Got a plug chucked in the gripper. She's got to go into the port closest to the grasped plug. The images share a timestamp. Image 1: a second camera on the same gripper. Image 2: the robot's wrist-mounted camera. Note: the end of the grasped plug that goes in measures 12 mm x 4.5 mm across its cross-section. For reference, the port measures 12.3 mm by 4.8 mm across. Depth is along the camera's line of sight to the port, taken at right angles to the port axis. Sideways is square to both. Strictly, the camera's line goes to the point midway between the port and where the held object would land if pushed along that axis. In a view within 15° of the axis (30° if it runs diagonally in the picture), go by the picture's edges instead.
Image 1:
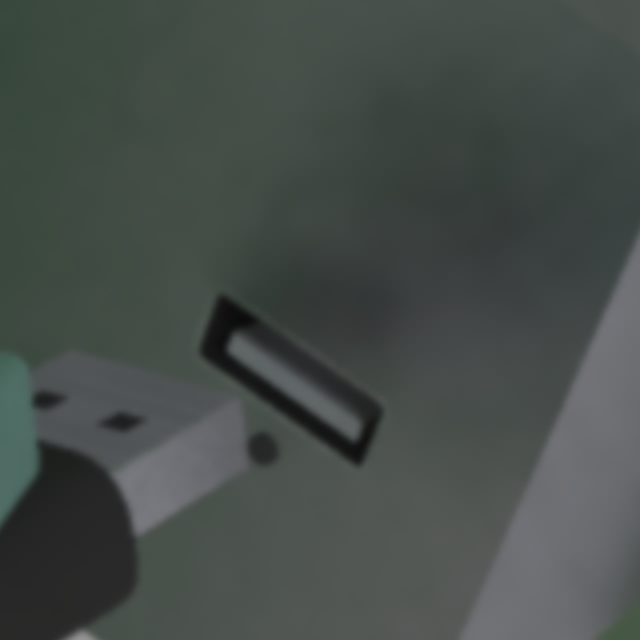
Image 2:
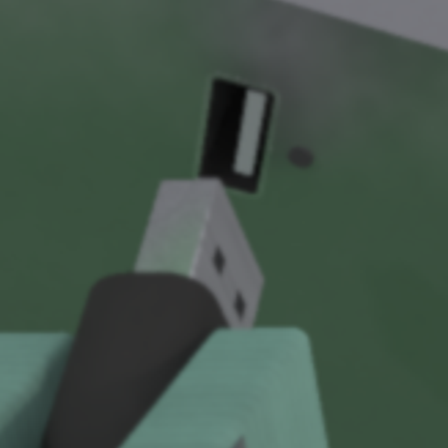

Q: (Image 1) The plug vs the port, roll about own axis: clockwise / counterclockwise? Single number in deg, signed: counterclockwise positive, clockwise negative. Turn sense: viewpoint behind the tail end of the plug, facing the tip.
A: 23
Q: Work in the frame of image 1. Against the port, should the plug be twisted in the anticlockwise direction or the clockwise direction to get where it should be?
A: clockwise
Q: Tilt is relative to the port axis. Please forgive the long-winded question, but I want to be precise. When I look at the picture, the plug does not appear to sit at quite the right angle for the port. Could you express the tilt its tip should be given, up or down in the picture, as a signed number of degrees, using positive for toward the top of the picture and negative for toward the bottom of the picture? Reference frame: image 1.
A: -2°
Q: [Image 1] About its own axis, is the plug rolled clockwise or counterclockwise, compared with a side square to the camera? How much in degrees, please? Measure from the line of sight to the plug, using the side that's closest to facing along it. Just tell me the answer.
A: clockwise, 35°
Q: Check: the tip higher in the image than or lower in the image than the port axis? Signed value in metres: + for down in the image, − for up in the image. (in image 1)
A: -0.0019
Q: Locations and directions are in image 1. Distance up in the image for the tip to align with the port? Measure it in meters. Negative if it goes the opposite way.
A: -0.0019
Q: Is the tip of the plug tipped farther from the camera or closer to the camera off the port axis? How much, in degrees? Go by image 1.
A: closer, 3°
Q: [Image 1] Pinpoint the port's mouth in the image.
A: (290, 380)
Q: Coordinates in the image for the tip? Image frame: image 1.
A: (160, 407)
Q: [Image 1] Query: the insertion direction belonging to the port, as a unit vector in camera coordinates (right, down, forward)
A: [0.38, -0.34, 0.86]
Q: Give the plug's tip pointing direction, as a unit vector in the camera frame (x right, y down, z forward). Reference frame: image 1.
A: [0.41, -0.39, 0.82]
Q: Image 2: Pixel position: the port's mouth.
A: (235, 137)
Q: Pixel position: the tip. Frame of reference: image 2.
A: (214, 230)
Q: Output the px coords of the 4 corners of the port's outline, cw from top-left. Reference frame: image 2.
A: (213, 75), (275, 93), (256, 195), (197, 179)
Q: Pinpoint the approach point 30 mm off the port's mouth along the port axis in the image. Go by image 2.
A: (120, 430)
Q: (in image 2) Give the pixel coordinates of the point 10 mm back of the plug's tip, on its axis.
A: (188, 327)
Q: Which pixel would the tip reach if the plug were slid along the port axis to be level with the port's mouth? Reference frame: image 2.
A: (240, 162)
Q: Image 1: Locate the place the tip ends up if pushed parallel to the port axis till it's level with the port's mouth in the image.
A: (249, 363)
